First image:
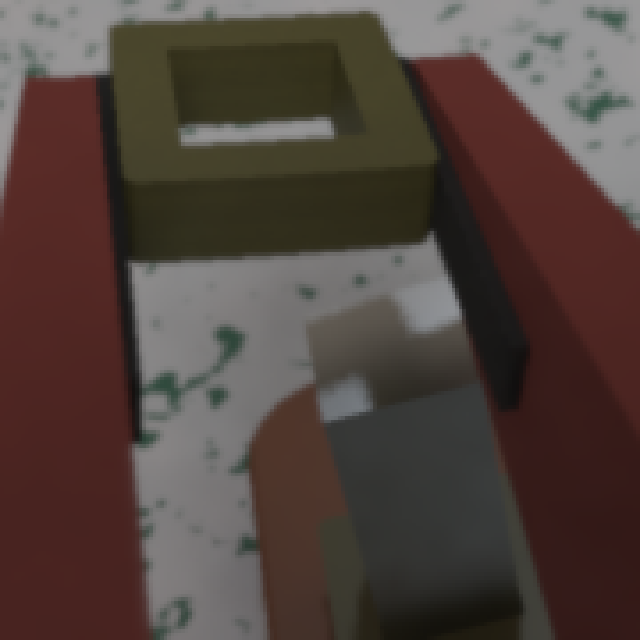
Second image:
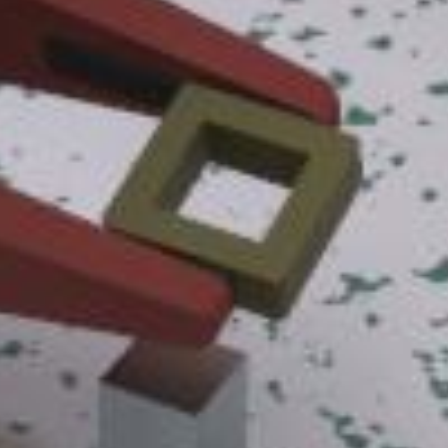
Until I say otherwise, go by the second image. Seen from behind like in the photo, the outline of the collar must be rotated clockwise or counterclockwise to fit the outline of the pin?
clockwise
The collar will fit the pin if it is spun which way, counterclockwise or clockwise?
clockwise
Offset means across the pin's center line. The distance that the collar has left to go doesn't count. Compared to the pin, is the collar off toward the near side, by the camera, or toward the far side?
Toward the far side, 3.3 mm.
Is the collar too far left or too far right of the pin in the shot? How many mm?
Right, 6.1 mm
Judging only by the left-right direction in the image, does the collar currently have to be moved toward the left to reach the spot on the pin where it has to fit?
Yes
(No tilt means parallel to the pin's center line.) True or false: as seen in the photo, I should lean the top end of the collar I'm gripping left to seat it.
False
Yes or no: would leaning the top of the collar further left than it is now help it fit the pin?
no
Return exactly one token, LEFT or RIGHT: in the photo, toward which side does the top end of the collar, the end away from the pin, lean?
LEFT
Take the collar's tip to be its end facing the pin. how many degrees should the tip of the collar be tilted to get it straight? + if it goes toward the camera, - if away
+14.2°
